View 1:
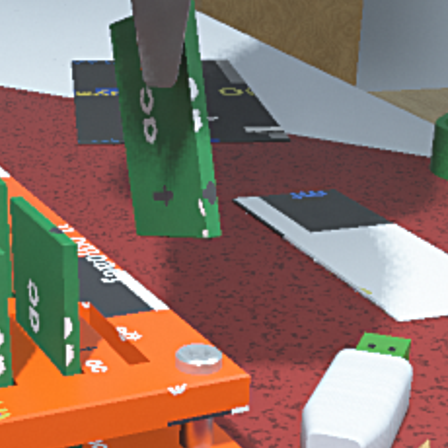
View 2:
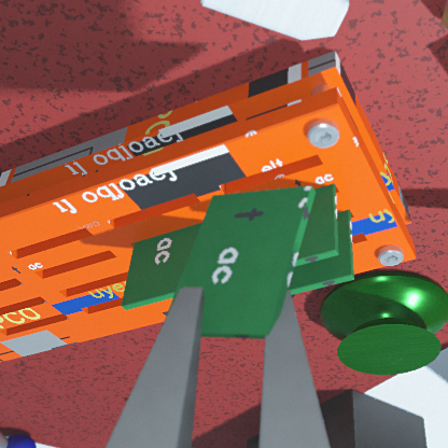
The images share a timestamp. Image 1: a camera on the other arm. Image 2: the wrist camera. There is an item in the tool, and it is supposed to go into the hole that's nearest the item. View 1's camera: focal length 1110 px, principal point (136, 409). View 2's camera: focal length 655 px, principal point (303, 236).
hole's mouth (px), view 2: (270, 175)

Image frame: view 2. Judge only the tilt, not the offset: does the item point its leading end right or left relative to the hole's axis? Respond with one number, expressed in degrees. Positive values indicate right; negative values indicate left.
+13.1

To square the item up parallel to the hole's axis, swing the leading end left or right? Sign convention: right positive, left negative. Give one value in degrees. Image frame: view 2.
-13.1

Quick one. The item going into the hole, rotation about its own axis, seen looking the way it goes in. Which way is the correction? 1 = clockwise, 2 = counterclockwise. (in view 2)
1

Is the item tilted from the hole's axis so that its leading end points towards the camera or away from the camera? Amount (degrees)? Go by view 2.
towards, 9.2°
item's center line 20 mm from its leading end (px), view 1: (159, 97)
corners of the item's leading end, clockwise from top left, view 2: (212, 194), (311, 184), (316, 191), (218, 200)
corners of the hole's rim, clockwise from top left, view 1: (69, 305), (88, 302), (151, 361), (129, 365)

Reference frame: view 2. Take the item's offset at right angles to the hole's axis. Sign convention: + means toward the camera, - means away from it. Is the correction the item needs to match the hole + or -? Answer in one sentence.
The correction is -.
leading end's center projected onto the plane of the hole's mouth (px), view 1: (174, 330)
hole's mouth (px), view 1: (108, 331)

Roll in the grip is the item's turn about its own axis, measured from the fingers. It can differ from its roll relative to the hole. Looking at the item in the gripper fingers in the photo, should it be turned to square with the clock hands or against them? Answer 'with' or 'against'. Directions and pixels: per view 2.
with

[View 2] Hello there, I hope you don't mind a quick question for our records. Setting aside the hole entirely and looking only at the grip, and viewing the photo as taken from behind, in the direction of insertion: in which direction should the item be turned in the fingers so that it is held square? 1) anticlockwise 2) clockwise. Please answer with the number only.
2
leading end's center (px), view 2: (262, 193)
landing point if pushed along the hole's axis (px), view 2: (265, 142)
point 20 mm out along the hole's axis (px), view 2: (266, 243)
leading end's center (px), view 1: (176, 236)
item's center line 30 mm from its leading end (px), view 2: (217, 325)

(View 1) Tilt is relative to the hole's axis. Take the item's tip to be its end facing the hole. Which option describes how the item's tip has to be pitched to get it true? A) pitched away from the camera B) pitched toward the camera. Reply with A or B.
A
